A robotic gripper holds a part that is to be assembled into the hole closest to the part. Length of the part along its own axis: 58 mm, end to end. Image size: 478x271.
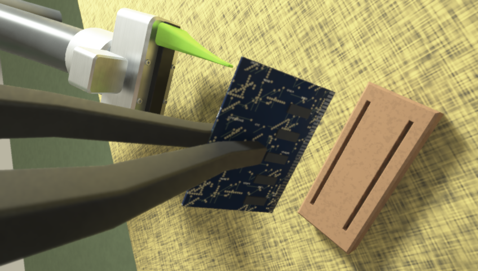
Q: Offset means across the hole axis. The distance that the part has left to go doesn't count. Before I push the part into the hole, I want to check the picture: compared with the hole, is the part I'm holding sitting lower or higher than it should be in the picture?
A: higher
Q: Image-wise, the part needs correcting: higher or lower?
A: Lower
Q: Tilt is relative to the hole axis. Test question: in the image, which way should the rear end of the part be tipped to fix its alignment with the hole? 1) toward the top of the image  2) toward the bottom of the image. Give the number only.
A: 2
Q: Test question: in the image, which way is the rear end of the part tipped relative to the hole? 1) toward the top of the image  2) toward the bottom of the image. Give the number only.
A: 1
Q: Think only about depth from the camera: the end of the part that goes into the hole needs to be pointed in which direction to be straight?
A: Away from the camera
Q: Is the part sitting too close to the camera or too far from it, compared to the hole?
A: Too far
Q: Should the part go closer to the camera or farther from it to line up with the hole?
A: Closer
